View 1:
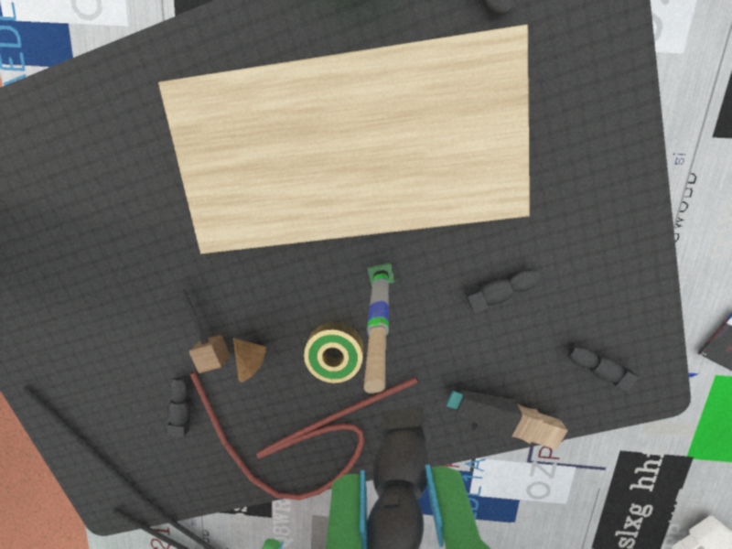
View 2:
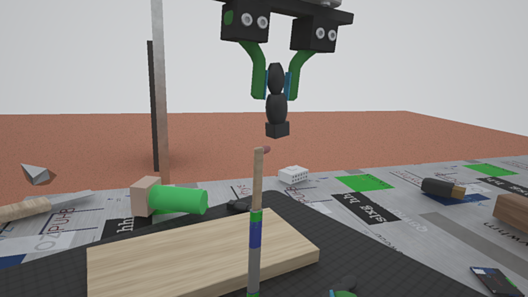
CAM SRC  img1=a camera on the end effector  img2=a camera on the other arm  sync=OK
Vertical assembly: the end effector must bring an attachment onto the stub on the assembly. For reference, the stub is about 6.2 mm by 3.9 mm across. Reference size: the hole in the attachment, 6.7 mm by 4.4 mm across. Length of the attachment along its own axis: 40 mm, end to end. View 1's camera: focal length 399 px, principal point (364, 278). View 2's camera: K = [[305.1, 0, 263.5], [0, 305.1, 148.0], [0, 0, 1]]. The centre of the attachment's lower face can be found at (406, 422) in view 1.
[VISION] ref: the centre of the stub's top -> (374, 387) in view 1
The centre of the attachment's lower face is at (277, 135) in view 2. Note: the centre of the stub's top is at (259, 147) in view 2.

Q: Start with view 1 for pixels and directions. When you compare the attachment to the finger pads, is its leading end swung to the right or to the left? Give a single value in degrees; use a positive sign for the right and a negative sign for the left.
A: 10

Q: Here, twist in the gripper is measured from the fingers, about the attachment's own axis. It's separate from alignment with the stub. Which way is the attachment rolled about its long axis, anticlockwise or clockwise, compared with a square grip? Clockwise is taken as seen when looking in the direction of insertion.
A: Anticlockwise

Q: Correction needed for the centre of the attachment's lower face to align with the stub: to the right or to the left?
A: Left

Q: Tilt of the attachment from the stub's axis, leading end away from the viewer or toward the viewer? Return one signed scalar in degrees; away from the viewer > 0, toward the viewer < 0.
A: -1

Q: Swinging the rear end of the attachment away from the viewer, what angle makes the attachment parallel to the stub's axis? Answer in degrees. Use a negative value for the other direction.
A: -1

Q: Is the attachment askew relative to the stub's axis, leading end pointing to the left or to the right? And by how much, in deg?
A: 7° right

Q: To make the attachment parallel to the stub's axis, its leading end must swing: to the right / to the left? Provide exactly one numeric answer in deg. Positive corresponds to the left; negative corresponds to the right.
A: 7

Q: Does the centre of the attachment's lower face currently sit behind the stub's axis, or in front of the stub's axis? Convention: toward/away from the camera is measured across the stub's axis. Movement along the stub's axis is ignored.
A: Behind

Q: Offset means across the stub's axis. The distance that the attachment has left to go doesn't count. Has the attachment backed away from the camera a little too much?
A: Yes

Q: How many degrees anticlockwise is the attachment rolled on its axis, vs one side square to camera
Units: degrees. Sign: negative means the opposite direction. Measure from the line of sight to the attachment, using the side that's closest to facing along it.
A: 18

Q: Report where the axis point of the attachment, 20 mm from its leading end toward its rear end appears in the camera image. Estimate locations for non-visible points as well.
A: (400, 478)

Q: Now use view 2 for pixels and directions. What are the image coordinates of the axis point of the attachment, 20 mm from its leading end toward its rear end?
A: (276, 100)

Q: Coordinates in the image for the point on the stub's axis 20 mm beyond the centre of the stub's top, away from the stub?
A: (260, 113)

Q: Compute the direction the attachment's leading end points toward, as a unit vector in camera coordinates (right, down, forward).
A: [0.05, 0.94, 0.33]

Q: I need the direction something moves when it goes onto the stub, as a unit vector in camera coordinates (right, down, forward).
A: [-0.04, 0.96, 0.27]

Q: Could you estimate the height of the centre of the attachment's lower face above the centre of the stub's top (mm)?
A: 8.0

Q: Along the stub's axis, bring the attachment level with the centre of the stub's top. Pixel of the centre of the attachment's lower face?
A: (276, 149)

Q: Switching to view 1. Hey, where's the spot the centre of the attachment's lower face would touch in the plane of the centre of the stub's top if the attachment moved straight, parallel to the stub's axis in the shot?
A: (405, 404)
